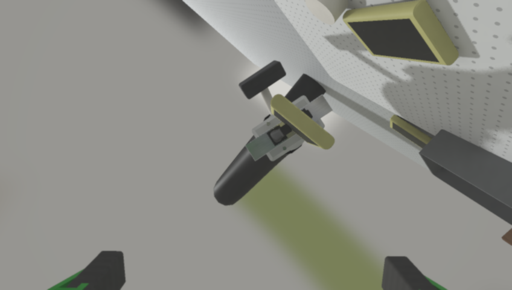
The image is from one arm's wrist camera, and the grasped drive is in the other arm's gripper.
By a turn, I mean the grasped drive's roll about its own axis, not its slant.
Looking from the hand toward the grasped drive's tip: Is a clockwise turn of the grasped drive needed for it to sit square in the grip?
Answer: no
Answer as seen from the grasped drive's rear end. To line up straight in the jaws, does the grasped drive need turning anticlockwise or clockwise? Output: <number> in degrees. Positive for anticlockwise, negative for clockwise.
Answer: 17
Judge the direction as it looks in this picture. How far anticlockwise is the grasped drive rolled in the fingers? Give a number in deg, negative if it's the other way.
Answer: 17
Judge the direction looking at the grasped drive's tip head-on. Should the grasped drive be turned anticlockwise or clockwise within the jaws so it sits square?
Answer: clockwise
